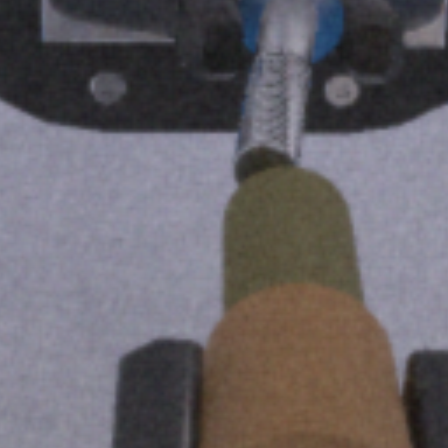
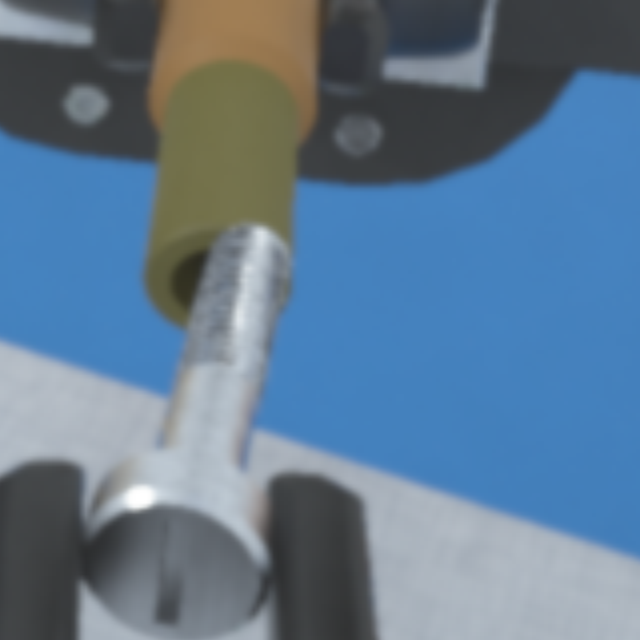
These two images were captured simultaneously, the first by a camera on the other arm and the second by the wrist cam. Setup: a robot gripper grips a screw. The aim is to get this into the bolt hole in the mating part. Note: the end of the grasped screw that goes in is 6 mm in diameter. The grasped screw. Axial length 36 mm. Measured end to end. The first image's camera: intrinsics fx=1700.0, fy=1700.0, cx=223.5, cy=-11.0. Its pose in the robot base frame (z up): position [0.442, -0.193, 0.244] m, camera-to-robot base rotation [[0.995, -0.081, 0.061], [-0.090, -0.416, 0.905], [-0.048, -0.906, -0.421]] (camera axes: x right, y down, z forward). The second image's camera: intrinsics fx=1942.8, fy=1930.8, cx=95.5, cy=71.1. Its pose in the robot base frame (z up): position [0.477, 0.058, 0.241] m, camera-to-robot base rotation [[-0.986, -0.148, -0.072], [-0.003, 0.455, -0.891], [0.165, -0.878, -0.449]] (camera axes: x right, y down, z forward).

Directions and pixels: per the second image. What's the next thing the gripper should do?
Swing the screw's back end 5° to the right and 7° further from the camera, pivoting on its leading end. Move the screw 2.4 mm to the left and 4.1 mm further from the camera. Then push it straight in.
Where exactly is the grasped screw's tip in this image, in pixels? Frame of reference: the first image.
[264, 172]
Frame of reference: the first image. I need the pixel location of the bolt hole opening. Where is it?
[286, 223]
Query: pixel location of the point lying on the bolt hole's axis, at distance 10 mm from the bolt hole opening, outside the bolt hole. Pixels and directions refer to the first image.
[283, 177]
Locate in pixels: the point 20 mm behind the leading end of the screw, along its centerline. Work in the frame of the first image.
[281, 69]
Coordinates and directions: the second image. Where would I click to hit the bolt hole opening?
[216, 285]
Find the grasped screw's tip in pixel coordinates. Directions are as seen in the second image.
[250, 257]
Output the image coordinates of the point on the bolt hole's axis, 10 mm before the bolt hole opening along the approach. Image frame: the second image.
[209, 373]
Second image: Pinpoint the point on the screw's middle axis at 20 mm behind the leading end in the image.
[211, 413]
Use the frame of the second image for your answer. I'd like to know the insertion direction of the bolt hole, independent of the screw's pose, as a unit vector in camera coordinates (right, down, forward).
[0.11, -0.54, 0.83]
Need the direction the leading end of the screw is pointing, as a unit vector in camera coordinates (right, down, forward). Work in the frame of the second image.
[0.20, -0.43, 0.88]
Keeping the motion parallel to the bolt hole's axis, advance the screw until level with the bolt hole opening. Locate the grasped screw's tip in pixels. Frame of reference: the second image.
[251, 245]
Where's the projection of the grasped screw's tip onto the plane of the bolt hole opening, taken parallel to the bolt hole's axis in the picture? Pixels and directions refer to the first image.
[264, 178]
